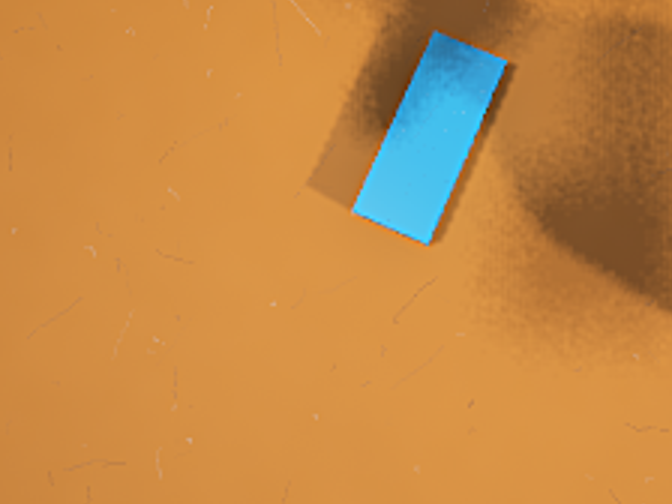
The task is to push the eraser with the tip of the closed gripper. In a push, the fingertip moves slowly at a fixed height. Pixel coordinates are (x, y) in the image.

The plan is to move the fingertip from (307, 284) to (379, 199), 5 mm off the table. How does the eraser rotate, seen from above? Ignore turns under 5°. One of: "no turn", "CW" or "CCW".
no turn
